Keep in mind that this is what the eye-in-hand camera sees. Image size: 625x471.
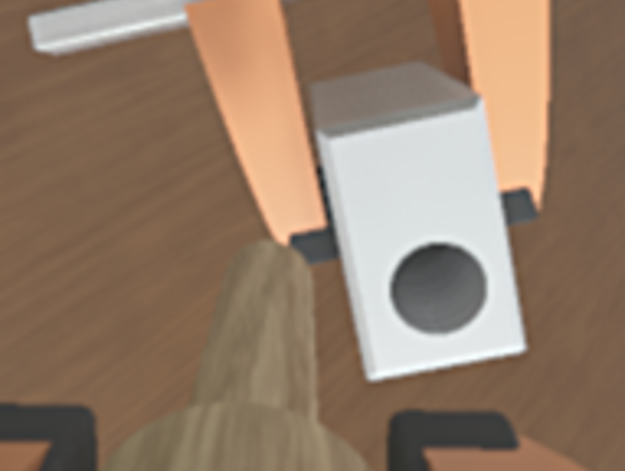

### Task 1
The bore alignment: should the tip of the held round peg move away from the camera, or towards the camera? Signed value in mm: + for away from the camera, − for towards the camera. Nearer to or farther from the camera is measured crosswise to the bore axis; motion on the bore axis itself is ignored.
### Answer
10
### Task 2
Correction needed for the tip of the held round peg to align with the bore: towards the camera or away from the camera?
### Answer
Away
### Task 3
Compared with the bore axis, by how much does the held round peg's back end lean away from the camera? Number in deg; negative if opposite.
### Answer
-1
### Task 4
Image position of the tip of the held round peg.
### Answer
(267, 282)
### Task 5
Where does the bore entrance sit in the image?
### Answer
(438, 289)
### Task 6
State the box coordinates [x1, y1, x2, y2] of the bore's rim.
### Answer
[389, 241, 488, 335]
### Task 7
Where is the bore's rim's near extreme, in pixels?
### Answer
(429, 242)
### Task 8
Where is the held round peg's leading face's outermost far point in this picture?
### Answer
(277, 323)
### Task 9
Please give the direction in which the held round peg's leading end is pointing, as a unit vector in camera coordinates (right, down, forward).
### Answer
[0.02, -0.19, 0.98]
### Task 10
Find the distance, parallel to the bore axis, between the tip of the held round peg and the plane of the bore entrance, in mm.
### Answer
11 mm
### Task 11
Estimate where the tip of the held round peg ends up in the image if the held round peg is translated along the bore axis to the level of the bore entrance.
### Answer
(270, 256)
